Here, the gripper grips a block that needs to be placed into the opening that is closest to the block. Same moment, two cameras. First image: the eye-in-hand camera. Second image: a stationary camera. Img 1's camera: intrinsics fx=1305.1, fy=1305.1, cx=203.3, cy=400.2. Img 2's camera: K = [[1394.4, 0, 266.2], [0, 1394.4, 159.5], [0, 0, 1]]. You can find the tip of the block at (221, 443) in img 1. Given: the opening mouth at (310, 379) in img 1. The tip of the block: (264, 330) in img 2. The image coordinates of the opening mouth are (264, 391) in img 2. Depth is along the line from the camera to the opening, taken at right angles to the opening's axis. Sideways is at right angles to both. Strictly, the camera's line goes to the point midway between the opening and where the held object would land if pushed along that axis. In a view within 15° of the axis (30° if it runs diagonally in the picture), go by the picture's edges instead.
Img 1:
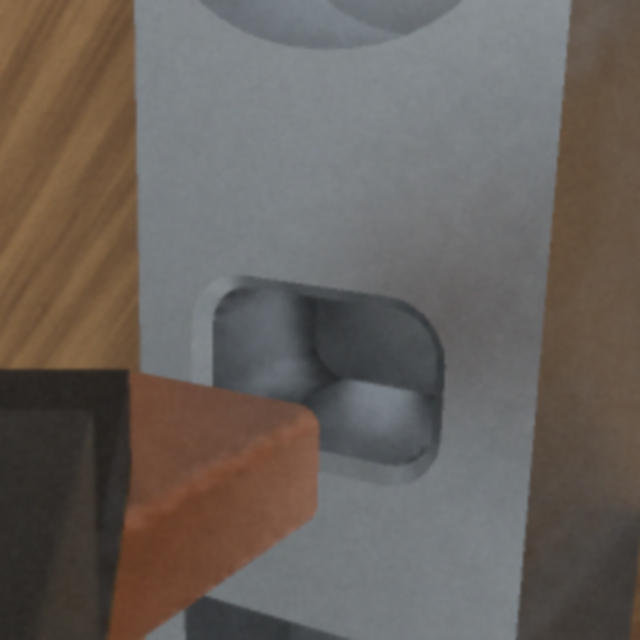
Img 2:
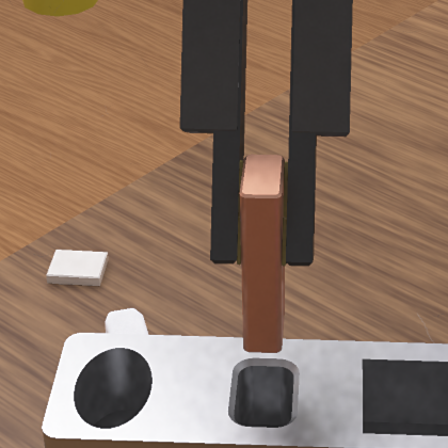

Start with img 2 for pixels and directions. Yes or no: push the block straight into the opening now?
No. Move the block 2.9 mm to the near side. Then push it straight in.
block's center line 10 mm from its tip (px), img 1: (169, 472)
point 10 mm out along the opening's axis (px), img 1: (270, 400)
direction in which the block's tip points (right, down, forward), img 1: [0.55, -0.27, 0.79]
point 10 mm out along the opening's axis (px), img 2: (264, 370)
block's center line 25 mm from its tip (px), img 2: (263, 273)
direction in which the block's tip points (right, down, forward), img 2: [0.01, 0.84, 0.54]
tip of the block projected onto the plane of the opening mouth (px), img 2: (264, 386)
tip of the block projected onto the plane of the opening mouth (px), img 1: (331, 383)
